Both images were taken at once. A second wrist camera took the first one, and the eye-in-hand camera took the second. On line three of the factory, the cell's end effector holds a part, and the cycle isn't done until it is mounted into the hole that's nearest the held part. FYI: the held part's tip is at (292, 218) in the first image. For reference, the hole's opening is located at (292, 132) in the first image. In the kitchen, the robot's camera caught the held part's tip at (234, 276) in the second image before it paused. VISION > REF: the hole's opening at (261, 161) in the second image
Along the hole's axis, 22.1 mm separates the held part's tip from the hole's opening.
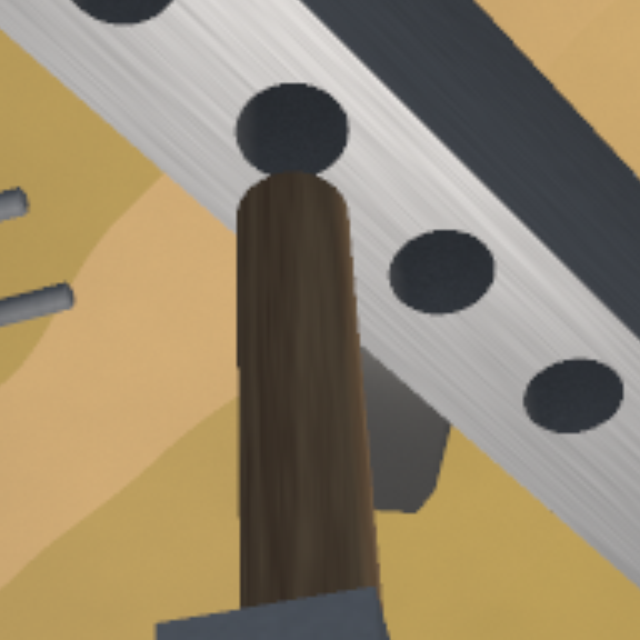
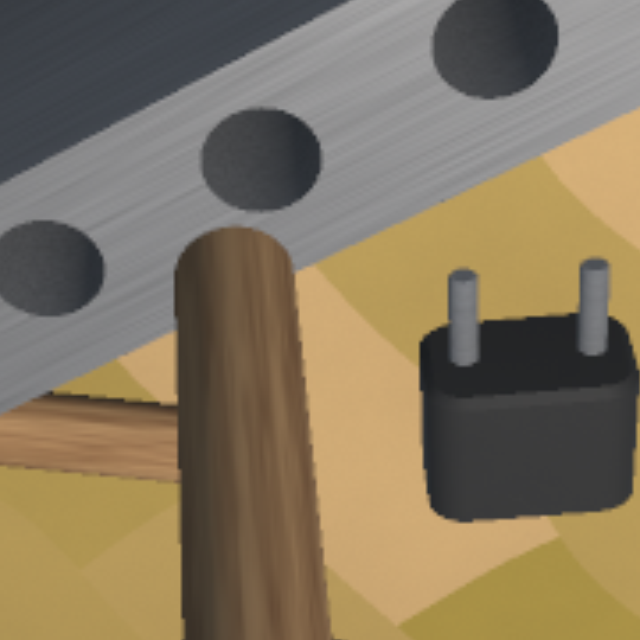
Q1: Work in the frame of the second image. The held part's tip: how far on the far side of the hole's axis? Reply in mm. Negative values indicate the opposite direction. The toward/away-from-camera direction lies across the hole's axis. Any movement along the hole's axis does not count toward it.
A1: 0
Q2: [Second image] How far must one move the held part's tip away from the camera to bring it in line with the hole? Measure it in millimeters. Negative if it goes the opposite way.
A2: 0
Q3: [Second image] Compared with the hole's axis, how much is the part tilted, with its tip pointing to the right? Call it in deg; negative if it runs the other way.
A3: -1
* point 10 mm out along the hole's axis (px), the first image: (294, 180)
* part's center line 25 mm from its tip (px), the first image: (299, 370)
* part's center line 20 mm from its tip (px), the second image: (242, 399)
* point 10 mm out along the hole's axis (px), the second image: (264, 211)
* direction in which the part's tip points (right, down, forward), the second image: [-0.04, -0.67, 0.74]
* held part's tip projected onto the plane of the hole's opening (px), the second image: (230, 159)
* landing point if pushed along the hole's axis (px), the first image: (288, 107)
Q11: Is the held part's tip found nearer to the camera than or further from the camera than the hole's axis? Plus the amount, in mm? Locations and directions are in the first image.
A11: 3 mm nearer
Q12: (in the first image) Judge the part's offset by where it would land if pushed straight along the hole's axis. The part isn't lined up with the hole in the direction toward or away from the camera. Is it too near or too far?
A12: Too near
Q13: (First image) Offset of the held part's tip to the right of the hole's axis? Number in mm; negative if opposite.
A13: 0
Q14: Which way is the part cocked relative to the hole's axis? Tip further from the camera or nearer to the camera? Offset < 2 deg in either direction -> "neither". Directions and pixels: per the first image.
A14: neither
